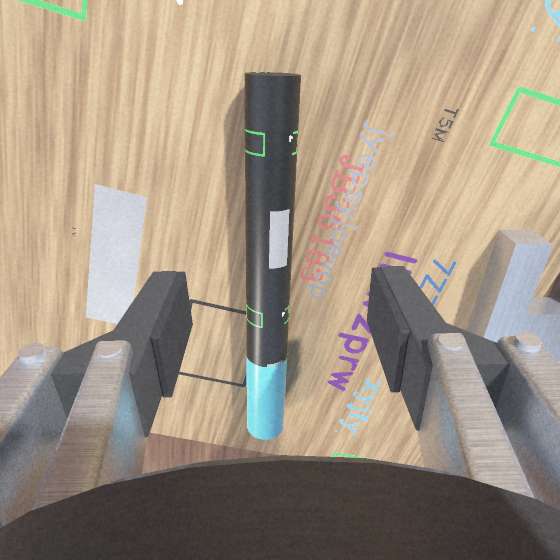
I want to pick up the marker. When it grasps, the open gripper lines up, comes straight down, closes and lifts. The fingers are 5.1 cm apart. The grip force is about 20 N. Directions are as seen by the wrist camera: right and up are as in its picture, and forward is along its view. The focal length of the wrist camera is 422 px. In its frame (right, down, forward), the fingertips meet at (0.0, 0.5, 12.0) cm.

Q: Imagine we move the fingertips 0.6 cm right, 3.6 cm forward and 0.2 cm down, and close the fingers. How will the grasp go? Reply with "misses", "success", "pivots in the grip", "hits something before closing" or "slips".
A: success

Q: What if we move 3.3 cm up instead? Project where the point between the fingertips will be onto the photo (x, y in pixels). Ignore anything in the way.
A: (279, 180)

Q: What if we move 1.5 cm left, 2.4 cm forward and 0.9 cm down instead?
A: (236, 319)
